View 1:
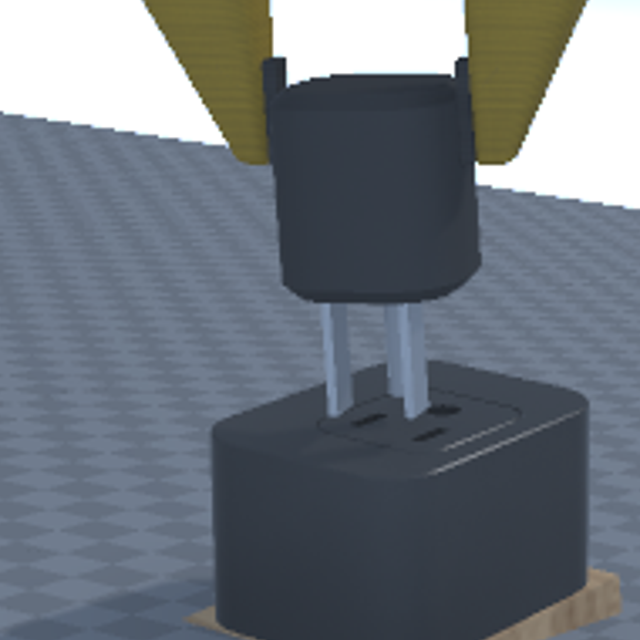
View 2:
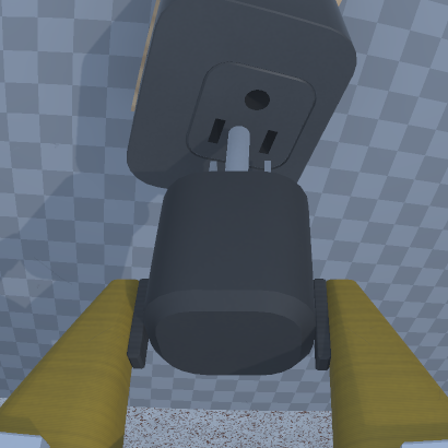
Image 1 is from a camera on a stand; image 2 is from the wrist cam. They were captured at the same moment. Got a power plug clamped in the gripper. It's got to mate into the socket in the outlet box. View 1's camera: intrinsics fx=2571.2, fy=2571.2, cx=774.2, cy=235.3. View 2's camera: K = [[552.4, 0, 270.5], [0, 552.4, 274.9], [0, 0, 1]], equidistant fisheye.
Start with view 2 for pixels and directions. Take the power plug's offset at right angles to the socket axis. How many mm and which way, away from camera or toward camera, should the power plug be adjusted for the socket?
6.4 mm toward the camera.

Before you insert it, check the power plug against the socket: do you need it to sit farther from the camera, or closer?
Closer

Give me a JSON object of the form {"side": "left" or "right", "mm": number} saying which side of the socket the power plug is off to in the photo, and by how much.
{"side": "left", "mm": 2.5}

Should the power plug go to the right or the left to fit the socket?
It should go to the right.

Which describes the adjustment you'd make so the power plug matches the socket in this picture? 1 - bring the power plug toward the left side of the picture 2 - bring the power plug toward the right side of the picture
2

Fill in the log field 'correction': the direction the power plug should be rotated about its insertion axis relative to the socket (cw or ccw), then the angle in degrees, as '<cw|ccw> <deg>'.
cw 19

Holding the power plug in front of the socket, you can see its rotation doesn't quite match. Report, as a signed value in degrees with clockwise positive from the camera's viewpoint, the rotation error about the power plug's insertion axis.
-19 degrees

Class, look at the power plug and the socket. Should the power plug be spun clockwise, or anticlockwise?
clockwise

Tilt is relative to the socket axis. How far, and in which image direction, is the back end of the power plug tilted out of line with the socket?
4° to the left
